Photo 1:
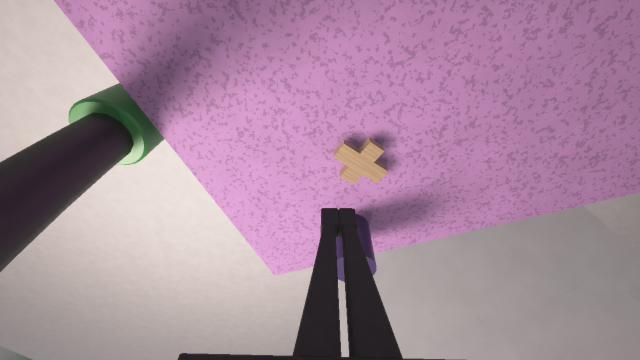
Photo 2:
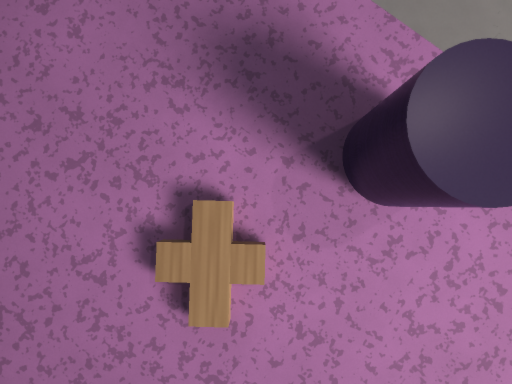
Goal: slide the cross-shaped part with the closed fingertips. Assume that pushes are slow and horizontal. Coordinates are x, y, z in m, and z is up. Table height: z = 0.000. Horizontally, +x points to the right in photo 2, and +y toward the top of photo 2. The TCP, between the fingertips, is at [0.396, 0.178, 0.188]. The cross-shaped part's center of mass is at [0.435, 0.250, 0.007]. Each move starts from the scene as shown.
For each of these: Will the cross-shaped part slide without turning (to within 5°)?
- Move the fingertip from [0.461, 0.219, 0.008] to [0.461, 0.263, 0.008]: No
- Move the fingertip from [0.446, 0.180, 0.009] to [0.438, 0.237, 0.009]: Yes
